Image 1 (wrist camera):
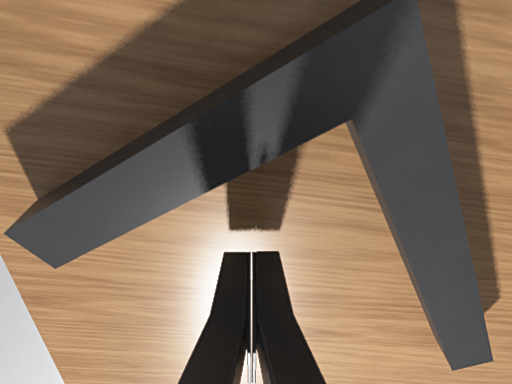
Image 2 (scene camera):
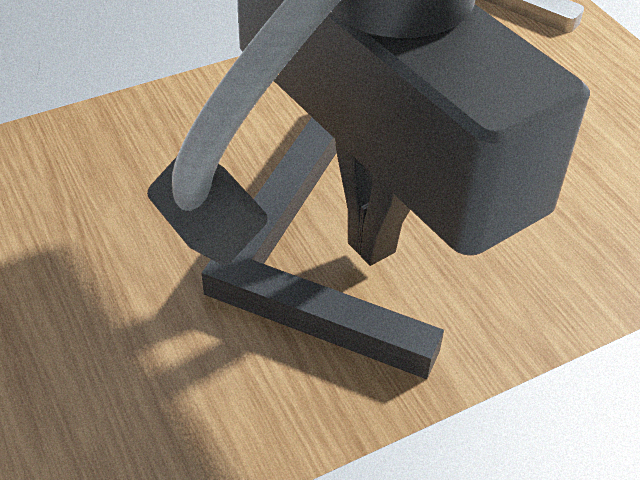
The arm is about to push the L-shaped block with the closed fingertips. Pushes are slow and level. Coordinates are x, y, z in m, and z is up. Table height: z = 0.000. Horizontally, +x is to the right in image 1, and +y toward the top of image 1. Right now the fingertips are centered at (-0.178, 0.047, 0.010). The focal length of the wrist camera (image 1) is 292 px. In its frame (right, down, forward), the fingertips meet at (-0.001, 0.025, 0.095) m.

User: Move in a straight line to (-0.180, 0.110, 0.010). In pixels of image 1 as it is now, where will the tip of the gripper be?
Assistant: (236, 61)

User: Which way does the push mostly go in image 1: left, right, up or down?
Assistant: up

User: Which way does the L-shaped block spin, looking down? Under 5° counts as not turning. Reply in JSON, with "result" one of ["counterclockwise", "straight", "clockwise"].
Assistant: {"result": "clockwise"}

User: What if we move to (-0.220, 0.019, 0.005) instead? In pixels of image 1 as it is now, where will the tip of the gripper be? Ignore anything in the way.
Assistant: (142, 307)

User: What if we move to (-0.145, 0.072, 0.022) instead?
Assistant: (381, 236)
